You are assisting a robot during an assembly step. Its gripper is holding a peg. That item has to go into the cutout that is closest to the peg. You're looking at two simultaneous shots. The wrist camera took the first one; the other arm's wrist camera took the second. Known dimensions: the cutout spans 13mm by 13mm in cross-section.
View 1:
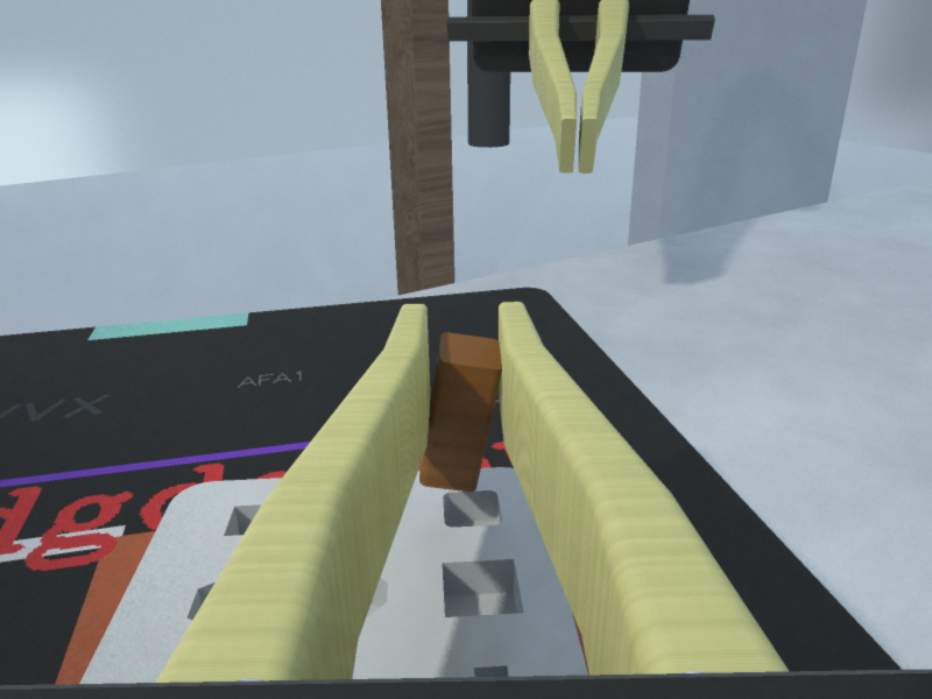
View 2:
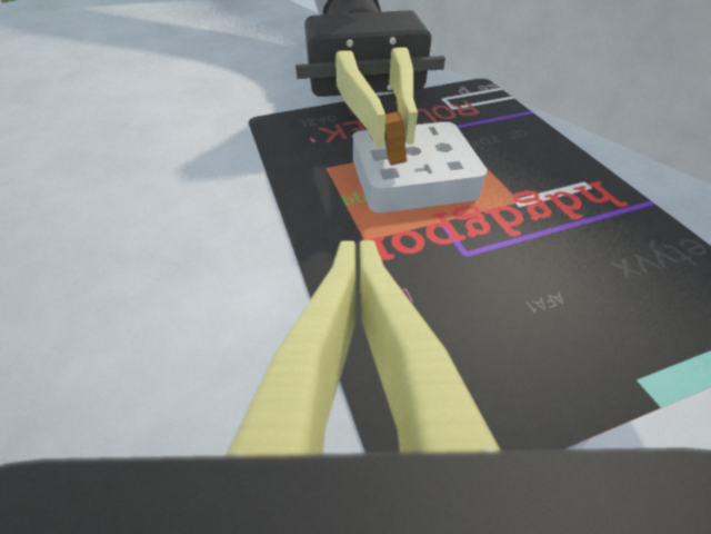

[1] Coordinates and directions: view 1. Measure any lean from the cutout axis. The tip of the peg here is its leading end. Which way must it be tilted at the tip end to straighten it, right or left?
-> right

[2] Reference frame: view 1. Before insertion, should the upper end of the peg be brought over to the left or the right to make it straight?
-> left

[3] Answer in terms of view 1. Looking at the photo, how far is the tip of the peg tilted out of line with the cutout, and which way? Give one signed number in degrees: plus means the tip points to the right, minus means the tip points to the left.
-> -10°

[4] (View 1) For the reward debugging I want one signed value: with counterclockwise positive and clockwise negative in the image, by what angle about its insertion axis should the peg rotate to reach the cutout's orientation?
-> 3°

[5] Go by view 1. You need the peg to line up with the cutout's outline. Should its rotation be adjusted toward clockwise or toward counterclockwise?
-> It should be adjusted toward counterclockwise.

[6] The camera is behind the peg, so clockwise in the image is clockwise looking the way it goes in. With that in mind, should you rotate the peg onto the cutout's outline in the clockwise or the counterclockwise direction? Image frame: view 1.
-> Rotate it in the counterclockwise direction.

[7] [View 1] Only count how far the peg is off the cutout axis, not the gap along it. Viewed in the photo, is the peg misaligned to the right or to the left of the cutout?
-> Left

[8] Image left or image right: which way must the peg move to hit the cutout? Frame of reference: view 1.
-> Image right

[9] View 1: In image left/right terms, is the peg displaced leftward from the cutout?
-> Yes

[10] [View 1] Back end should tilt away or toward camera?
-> away

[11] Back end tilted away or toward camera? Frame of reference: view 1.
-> toward

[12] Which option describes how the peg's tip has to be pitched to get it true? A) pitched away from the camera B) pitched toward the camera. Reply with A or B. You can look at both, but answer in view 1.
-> B
